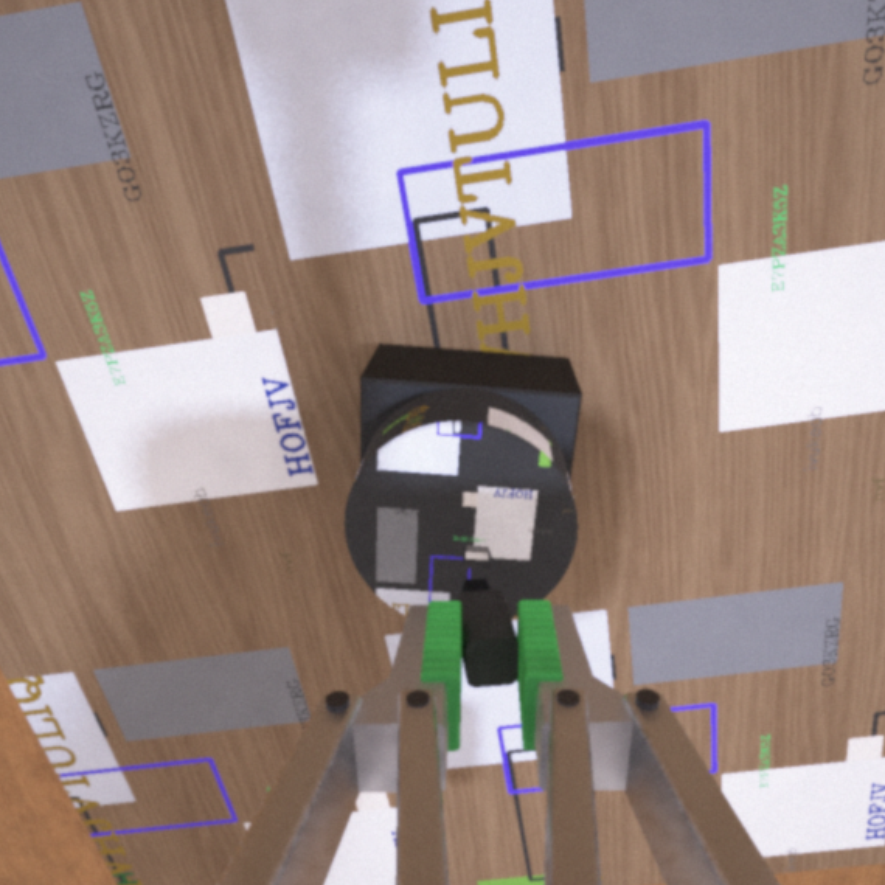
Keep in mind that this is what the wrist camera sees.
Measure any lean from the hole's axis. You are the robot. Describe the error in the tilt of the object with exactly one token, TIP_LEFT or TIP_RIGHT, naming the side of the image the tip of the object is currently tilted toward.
TIP_LEFT
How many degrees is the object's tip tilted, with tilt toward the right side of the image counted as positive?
-7°
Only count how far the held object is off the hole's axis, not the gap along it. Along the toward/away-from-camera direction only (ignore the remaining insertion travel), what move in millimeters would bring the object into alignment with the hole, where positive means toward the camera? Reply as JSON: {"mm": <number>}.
{"mm": 4.3}
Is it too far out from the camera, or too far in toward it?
Too far out from the camera, 4.3 mm.
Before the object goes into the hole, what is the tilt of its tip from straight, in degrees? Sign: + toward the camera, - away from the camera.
-5°
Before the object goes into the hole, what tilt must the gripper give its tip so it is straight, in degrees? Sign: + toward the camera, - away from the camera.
+5°
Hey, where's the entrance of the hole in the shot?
[477, 557]
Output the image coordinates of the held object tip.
[475, 590]
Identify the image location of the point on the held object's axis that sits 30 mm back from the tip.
[489, 649]
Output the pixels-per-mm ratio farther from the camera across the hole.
3.0
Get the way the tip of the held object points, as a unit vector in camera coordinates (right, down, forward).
[-0.13, -0.36, 0.92]
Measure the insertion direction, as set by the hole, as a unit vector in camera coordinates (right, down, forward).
[0.00, -0.44, 0.90]
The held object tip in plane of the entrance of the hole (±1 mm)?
No
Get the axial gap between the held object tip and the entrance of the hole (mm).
10.5 mm
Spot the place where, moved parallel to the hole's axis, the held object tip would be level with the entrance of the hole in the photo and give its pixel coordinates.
[476, 570]
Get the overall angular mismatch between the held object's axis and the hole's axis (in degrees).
9°
